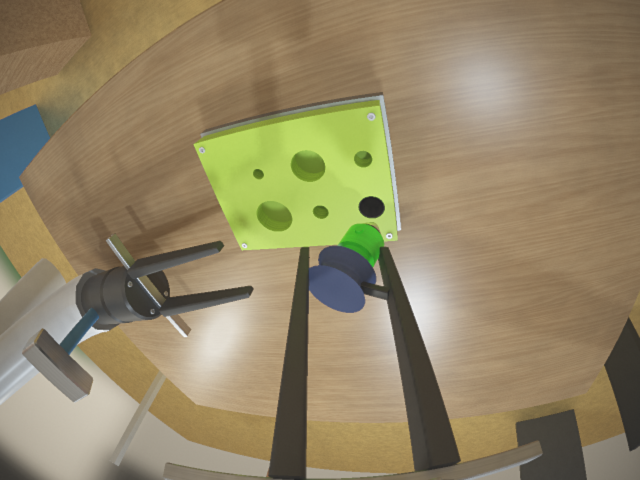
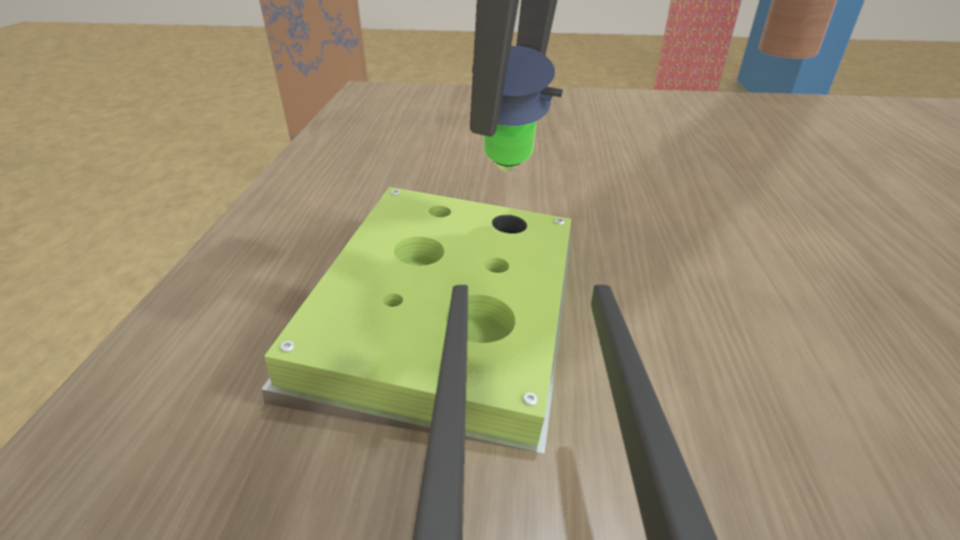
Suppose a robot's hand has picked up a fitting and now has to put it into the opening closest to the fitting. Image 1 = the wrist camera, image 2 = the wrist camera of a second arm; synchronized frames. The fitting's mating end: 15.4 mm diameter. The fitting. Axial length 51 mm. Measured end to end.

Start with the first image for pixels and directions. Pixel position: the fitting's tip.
[373, 226]
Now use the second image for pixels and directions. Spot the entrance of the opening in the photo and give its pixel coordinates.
[509, 223]
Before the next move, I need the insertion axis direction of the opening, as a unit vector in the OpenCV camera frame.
[-0.08, 0.79, 0.61]
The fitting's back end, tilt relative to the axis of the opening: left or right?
Left
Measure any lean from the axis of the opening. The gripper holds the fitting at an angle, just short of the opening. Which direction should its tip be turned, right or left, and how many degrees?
Left, 2.2 degrees
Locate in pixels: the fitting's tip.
[507, 168]
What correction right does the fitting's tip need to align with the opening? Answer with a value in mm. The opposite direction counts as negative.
4.5
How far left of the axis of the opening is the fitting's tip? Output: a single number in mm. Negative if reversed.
4.5
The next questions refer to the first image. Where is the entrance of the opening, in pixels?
[371, 207]
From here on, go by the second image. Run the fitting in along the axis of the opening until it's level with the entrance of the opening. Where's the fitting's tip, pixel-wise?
[500, 218]
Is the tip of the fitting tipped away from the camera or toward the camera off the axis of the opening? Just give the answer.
Away
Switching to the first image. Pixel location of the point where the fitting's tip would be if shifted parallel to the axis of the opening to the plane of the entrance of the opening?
[375, 200]
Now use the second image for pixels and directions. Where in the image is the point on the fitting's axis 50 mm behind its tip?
[513, 72]
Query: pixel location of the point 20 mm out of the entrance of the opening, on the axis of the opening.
[514, 187]
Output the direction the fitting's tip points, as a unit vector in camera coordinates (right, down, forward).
[-0.01, 0.57, 0.82]
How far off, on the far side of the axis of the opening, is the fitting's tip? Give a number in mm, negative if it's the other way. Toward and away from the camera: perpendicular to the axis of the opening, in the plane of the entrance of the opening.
3.6
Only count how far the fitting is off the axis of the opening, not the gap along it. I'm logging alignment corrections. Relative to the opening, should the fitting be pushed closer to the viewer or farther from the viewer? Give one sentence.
It should be pushed closer to the viewer.
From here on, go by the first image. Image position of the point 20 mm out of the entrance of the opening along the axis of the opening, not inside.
[370, 225]
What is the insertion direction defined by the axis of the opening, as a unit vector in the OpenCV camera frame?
[0.19, -0.63, 0.76]
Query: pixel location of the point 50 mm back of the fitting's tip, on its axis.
[335, 288]
